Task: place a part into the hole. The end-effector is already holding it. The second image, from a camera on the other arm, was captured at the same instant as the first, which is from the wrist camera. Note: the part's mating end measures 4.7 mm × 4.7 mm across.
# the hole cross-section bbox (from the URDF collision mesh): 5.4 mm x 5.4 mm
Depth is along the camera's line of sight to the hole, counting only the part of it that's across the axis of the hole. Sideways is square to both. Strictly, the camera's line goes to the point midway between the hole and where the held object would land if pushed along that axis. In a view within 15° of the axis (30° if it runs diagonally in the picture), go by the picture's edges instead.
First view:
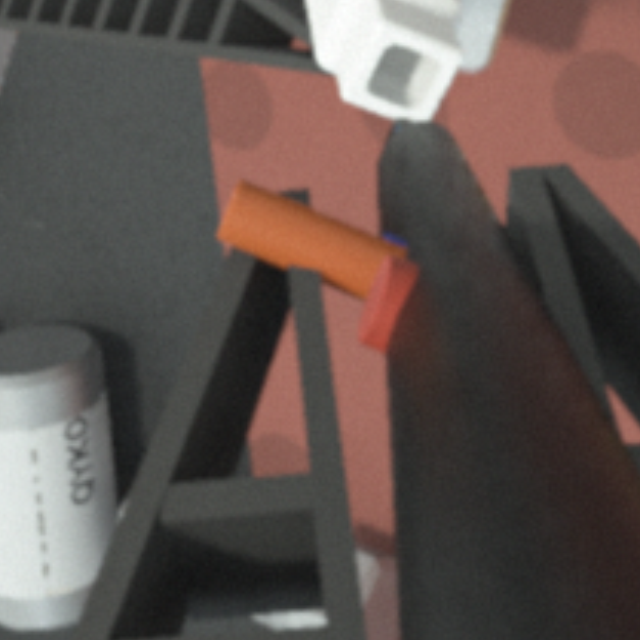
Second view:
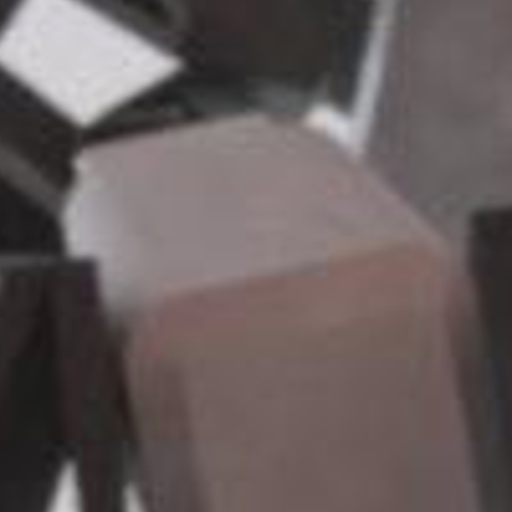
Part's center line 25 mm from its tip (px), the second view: (193,127)
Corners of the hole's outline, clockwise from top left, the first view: (388,40), (446,62), (418,113), (361,92)
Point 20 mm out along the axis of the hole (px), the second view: (114,105)

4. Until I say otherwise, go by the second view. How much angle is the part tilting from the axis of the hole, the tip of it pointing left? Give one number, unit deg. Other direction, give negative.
10

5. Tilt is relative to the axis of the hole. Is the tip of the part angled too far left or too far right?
Too far left
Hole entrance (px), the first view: (403,77)
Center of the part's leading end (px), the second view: (132,168)
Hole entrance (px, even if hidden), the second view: (187,223)
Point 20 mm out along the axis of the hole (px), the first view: (446,214)
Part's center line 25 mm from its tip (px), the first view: (440,249)
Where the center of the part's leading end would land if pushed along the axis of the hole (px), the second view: (176,243)
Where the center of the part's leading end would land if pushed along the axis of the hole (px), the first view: (392,80)

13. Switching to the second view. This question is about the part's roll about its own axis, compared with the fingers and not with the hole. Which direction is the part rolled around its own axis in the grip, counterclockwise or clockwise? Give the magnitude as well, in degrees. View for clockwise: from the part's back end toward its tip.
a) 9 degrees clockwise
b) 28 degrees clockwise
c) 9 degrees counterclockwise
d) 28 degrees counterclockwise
b

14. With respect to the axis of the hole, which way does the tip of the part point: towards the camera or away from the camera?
Towards

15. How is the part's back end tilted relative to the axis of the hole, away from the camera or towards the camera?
Away
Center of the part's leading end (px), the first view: (413,152)

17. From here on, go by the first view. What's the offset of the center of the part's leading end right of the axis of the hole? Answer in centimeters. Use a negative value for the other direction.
-0.1
